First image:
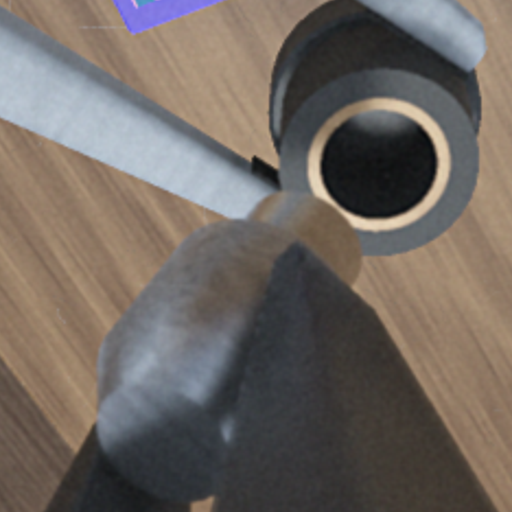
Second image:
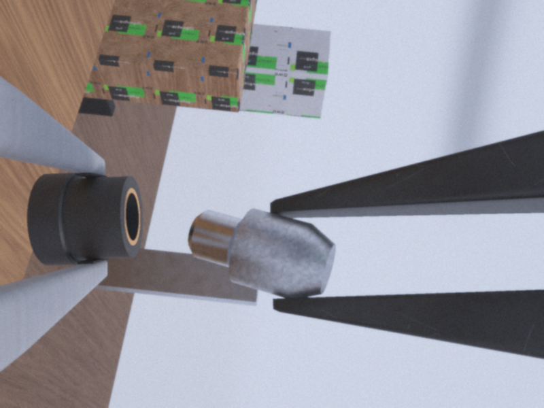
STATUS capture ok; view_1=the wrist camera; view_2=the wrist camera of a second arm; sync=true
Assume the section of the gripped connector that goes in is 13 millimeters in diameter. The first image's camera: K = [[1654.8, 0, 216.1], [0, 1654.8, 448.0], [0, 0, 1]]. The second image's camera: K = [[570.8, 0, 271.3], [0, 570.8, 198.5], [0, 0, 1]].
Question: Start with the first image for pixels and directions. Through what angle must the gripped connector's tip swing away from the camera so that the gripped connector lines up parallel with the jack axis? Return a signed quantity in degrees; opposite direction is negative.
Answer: 5
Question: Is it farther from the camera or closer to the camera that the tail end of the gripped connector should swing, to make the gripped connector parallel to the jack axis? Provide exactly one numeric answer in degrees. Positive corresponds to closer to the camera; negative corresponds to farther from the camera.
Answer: 5
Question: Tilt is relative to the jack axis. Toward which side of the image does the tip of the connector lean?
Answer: Right
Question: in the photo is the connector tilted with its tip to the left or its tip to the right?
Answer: right
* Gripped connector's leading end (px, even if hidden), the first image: (308,238)
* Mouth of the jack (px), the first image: (378,165)
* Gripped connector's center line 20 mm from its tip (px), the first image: (235,342)
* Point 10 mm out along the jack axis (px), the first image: (381,202)
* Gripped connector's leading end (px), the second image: (195,231)
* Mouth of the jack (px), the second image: (132,216)
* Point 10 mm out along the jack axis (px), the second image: (168,215)
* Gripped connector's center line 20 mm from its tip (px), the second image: (266,251)
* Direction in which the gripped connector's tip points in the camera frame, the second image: [-0.94, -0.24, 0.26]
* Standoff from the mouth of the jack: 19 mm
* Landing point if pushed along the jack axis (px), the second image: (126,234)
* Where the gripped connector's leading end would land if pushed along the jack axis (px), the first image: (309,167)
